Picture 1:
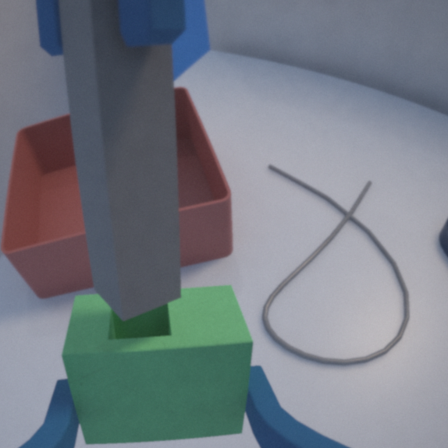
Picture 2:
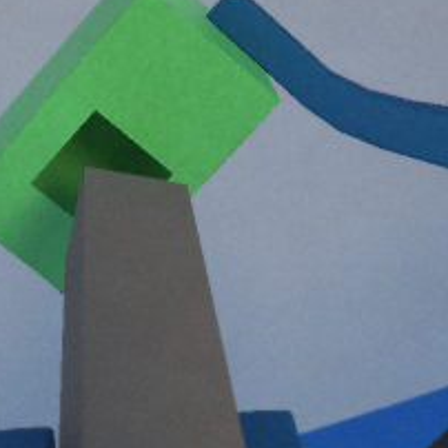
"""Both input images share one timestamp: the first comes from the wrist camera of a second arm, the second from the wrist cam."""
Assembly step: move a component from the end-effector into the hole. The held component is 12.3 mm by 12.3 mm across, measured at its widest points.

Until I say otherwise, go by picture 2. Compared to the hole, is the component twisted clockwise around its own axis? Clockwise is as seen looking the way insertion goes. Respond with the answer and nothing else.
No
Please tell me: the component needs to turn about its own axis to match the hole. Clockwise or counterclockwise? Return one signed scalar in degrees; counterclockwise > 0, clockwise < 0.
-29
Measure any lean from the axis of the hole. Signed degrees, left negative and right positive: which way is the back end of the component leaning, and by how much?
+2°
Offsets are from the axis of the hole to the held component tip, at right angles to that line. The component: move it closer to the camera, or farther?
Closer
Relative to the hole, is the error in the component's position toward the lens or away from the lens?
Away from the lens
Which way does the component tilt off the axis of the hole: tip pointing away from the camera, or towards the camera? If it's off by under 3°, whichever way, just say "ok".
ok
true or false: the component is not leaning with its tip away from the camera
true
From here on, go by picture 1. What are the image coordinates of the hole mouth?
(139, 319)
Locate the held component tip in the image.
(136, 293)
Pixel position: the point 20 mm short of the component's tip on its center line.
(127, 194)
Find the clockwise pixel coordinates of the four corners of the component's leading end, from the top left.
(94, 289), (147, 270), (181, 297), (123, 321)
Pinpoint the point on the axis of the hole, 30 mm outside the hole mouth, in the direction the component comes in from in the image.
(126, 180)
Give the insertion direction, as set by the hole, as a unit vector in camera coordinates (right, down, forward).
[0.06, 0.86, 0.50]
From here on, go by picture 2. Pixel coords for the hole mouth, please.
(101, 178)
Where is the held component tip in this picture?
(125, 223)
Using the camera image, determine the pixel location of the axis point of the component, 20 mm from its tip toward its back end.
(131, 299)
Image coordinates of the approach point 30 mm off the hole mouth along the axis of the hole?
(95, 276)
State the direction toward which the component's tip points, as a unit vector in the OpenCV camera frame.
[-0.03, -0.38, 0.92]
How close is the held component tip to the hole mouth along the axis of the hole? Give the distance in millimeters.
9 mm
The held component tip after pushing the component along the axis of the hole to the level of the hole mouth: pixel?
(125, 197)
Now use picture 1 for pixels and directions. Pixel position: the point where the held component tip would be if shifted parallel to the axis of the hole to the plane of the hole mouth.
(140, 330)
